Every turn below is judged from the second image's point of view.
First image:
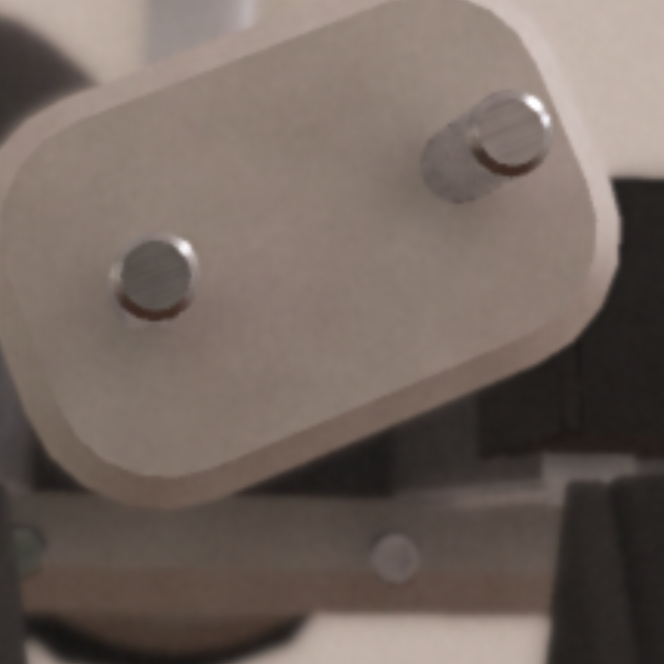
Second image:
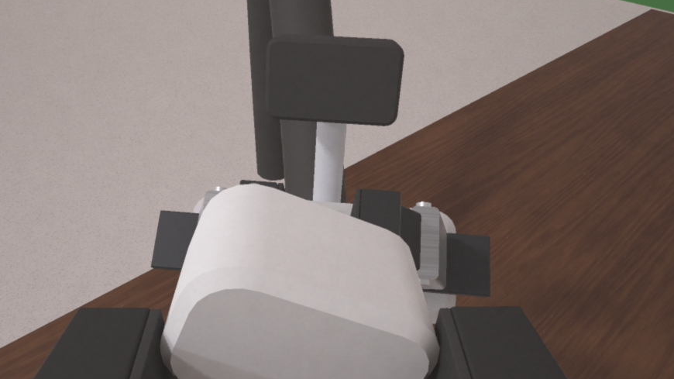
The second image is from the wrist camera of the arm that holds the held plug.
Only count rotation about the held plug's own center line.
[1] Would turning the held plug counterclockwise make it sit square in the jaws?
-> yes

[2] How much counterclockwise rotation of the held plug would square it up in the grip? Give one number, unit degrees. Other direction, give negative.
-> +23.6
